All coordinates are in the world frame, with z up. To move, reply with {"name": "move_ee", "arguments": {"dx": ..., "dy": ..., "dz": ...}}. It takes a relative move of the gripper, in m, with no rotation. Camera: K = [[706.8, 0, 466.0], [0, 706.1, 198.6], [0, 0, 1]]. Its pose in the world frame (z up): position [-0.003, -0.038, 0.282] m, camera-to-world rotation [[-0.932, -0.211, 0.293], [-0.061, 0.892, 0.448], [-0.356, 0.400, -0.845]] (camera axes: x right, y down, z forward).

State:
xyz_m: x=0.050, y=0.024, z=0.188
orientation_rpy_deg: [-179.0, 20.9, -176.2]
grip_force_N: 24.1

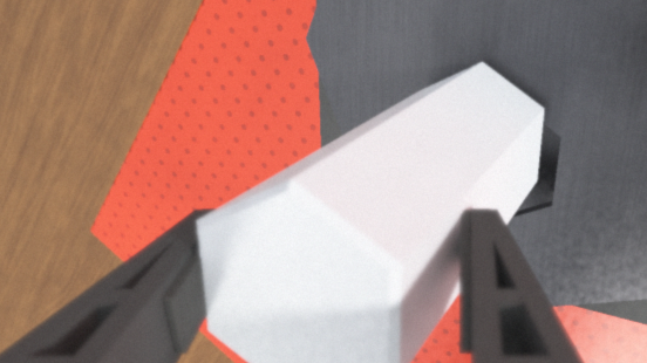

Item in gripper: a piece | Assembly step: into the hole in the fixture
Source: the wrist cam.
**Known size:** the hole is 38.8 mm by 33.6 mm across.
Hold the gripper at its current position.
{"name": "move_ee", "arguments": {"dx": 0.000, "dy": 0.000, "dz": 0.000}}
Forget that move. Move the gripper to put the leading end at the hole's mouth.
{"name": "move_ee", "arguments": {"dx": -0.004, "dy": 0.007, "dz": -0.003}}
